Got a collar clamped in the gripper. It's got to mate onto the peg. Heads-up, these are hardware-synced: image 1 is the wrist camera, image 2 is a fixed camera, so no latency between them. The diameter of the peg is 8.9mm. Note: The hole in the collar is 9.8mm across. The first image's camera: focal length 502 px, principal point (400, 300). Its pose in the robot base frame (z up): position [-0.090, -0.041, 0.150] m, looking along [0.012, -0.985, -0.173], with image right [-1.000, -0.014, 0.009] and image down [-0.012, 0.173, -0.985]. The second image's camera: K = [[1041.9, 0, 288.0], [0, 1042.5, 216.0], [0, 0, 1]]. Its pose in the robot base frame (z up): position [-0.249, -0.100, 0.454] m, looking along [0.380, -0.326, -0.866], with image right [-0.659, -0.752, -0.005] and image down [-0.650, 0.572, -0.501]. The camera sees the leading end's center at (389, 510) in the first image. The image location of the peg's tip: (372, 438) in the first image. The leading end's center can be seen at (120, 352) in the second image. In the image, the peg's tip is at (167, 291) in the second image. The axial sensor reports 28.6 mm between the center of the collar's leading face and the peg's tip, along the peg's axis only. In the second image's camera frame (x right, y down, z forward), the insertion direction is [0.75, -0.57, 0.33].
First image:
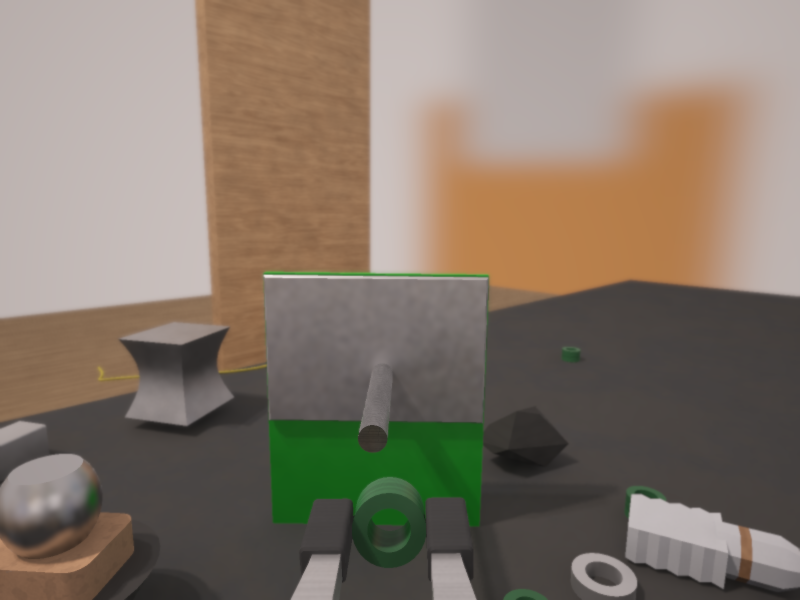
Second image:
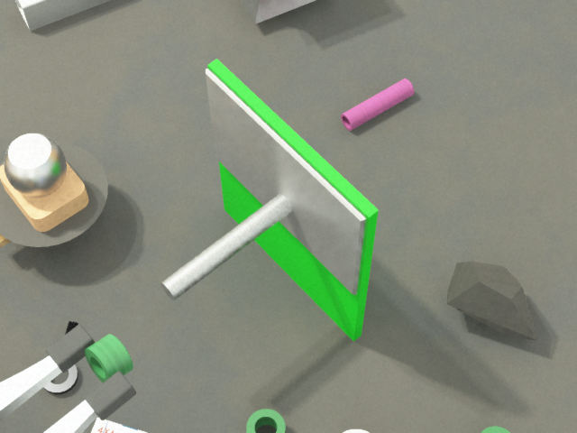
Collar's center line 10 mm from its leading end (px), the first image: (389, 528)

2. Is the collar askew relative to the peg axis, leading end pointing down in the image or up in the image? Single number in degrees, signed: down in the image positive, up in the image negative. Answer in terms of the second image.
4

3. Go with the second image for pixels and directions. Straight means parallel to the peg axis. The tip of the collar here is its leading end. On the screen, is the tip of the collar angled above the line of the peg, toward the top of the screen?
No
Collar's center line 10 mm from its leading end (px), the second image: (99, 366)
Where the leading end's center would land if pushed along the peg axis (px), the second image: (178, 307)

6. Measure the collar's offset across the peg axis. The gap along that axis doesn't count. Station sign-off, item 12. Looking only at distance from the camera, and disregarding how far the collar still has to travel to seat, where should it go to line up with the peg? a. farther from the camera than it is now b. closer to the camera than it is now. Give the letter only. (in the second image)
b
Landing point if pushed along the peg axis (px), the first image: (393, 455)
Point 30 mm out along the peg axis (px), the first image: (364, 494)

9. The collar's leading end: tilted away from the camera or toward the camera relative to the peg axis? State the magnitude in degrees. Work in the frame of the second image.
Away, 10 deg

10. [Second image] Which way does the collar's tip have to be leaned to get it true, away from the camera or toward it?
Toward
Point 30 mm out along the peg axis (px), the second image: (106, 337)

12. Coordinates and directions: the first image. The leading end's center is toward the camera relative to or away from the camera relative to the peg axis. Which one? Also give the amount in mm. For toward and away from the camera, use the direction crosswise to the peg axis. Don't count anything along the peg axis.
Away, 4.6 mm

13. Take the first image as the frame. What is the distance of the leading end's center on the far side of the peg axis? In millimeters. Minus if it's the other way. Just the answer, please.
4.6
